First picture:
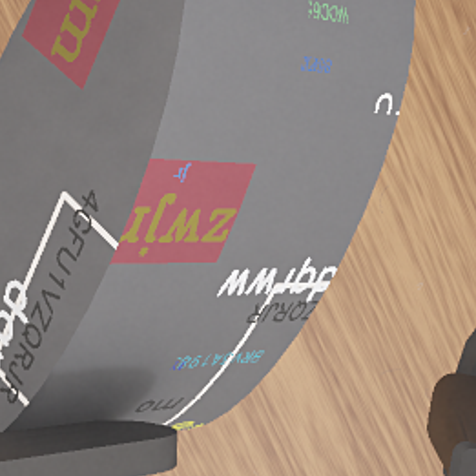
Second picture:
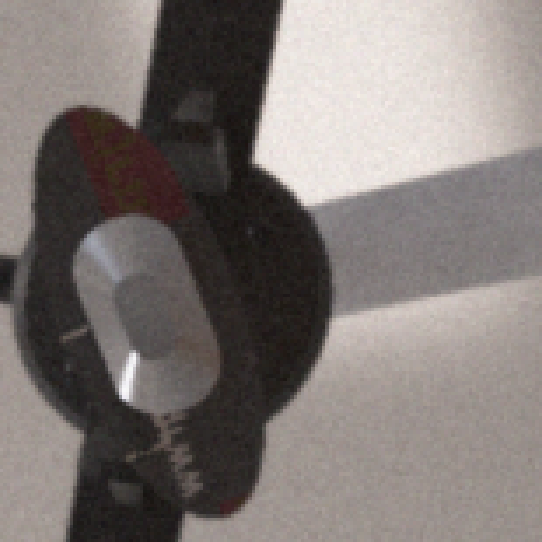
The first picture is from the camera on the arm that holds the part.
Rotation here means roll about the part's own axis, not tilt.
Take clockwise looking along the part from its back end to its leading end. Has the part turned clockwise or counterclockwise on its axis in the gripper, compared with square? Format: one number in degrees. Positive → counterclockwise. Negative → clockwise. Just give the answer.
-31
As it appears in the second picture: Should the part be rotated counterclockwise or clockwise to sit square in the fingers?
Clockwise
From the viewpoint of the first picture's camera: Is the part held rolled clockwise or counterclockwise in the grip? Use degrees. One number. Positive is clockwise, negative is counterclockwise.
31
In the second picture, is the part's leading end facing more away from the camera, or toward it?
Toward
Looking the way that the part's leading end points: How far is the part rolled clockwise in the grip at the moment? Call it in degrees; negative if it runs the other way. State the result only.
31
